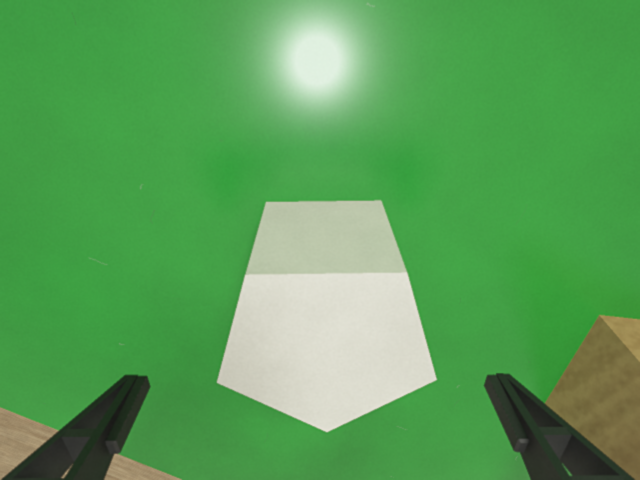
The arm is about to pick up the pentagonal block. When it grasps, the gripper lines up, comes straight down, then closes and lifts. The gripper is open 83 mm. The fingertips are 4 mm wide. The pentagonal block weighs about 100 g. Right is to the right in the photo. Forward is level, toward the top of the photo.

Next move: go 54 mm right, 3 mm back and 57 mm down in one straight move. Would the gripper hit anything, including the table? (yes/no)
yes
